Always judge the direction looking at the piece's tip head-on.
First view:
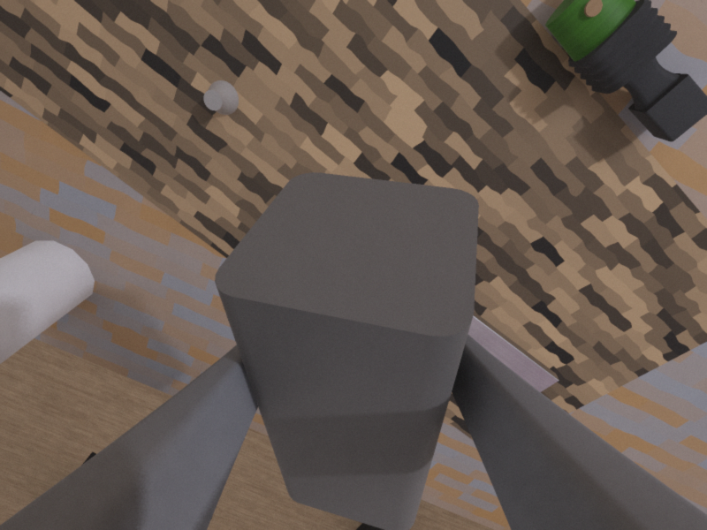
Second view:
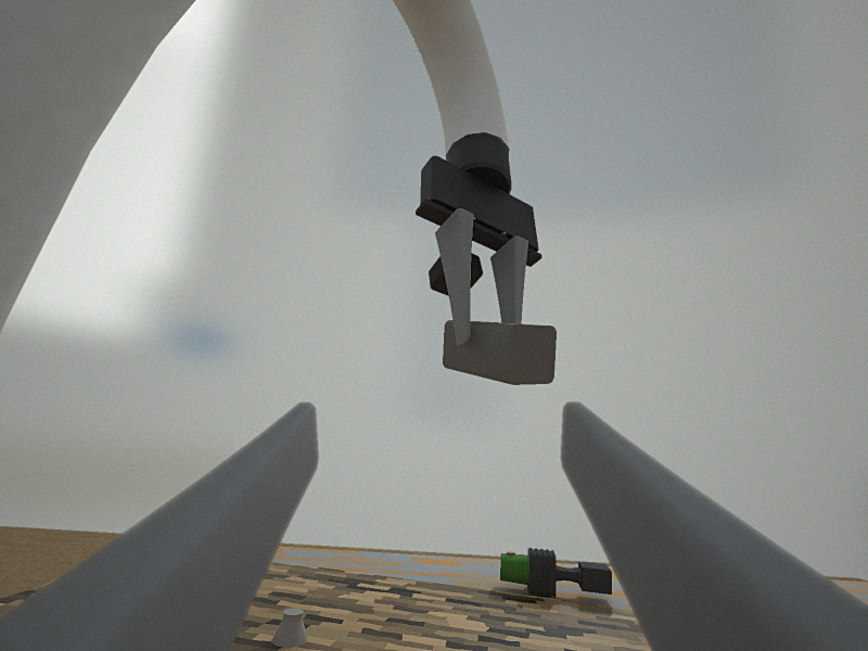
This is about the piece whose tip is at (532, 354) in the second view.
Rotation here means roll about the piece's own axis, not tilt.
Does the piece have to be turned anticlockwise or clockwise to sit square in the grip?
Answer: clockwise
